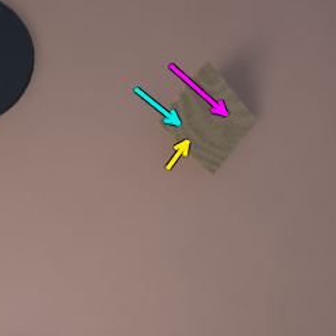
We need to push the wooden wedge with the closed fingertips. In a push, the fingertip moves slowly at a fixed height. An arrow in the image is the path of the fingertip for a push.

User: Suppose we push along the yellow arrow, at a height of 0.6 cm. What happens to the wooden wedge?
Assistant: It slides along with almost no turn.
